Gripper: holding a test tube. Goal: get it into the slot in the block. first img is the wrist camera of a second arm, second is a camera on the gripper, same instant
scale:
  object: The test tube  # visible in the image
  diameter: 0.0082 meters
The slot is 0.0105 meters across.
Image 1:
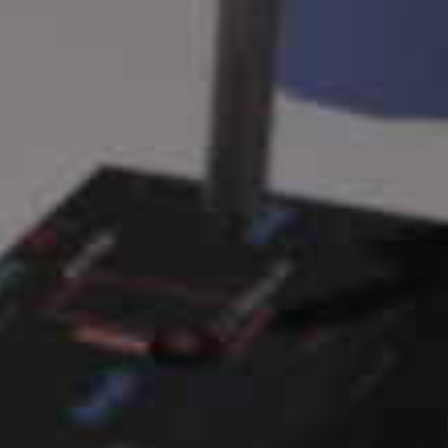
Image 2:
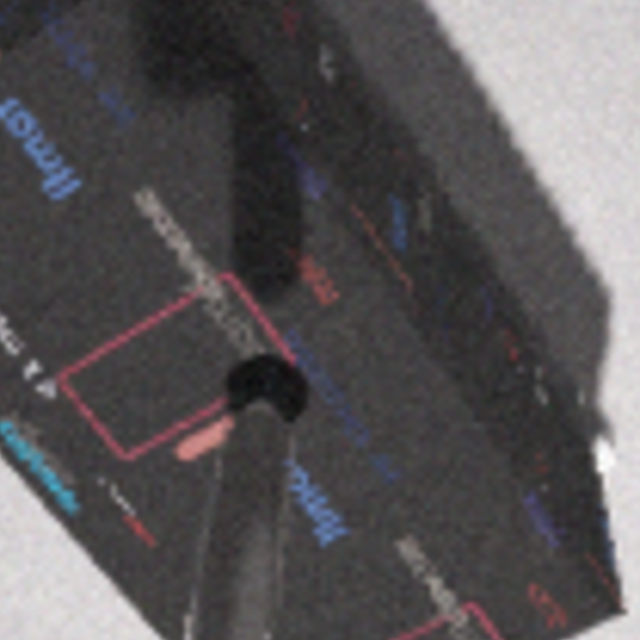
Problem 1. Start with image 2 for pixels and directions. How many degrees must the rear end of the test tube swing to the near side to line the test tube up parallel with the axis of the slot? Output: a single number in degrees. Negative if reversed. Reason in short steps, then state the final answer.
If it were straight, the test tube would be seen about 31° from end-on
It's seen about 31° from end-on
Its rear end leans 31 - 31 = 0°
Answer: 0

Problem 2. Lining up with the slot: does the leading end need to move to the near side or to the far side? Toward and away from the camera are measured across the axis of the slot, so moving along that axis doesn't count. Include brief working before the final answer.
Image 2: leading end at (262, 408), slot at (266, 392)
Image 1: leading end at (231, 249), slot at (187, 349)
Let g be the gap along the axis, d the offset away from image 2's camera, and s the offset to the right in image 2
s ≈ -0.1 mm
In image 2 it looks 1.8 mm out along the axis: 0.5 g + 0.87 d = 1.8
In image 1 it looks 12.7 mm out along the axis: 0.89 g - 0.22 d - 0.4 s = 12.7
Solving: g = 12.9 mm, d = -5.3 mm
Answer: Far side
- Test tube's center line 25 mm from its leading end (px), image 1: (245, 59)
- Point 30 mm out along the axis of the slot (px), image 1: (201, 129)
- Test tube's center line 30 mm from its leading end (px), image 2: (240, 563)
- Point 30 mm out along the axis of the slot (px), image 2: (246, 533)
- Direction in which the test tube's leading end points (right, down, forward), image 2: [0.02, -0.63, 0.78]
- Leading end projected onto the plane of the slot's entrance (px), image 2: (270, 353)
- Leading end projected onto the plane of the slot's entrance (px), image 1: (225, 341)

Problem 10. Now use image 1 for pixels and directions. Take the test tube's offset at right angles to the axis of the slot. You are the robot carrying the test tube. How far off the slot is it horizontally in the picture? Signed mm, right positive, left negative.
+4.6 mm
